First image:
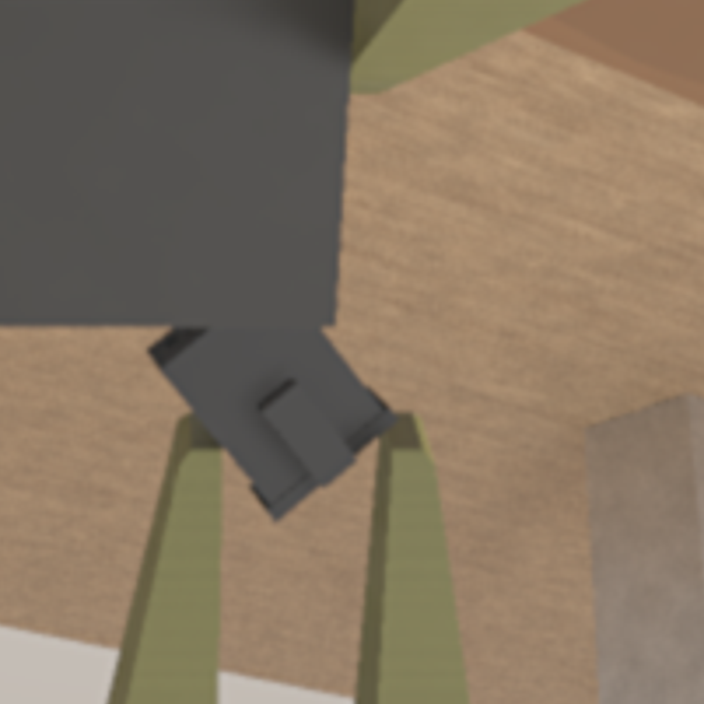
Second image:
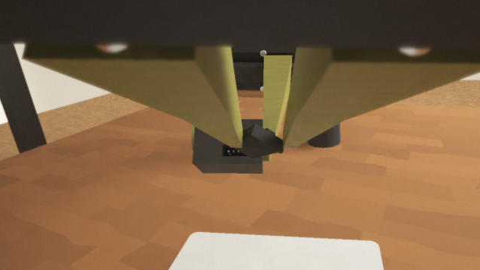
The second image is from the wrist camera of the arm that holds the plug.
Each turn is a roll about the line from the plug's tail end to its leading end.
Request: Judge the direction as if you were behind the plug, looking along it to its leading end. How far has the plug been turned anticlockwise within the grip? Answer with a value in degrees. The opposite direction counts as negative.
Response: -20
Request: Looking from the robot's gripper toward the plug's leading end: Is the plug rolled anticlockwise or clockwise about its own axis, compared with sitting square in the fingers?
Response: clockwise
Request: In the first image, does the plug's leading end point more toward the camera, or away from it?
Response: toward
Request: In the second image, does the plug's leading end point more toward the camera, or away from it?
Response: away
